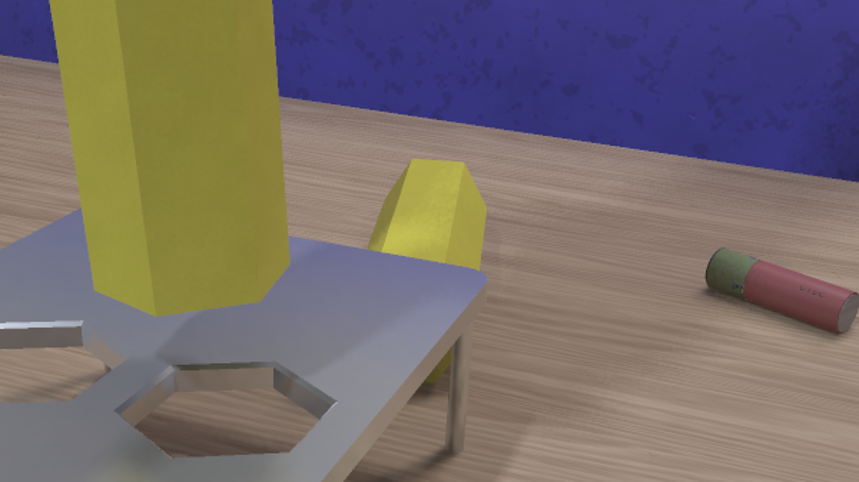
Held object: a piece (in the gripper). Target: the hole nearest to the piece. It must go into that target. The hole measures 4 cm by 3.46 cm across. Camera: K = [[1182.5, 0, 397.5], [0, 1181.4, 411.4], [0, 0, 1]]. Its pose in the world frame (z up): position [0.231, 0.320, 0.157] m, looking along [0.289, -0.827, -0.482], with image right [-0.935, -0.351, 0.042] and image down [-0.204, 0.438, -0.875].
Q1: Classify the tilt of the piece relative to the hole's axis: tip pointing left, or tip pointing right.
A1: Right
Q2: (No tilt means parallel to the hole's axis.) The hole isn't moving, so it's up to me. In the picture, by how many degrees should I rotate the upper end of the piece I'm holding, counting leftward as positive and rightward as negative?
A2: -3.5°
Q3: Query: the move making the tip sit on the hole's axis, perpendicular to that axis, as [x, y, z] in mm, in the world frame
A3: [-11.8, 10.3, 0.0]
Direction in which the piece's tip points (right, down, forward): [0.02, 0.88, 0.48]
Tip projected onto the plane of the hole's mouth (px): [198, 371]
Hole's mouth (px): [227, 406]
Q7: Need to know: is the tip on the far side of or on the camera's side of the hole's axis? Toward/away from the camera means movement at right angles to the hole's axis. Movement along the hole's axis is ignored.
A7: Far side
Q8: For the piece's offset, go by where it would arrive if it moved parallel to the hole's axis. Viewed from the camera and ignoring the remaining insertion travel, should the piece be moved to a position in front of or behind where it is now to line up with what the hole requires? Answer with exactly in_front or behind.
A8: in_front
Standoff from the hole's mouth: 20 mm
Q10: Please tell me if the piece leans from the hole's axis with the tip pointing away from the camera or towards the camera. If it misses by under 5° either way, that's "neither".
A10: neither
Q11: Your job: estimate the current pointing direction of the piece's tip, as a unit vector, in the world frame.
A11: [-0.06, -0.02, -1.00]
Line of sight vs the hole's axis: 61.4°
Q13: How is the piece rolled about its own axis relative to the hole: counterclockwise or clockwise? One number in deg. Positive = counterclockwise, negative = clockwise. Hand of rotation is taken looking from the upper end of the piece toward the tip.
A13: 8.2
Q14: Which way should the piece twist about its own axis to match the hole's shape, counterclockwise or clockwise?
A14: Clockwise
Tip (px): [194, 277]
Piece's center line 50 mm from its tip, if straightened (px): [182, 5]
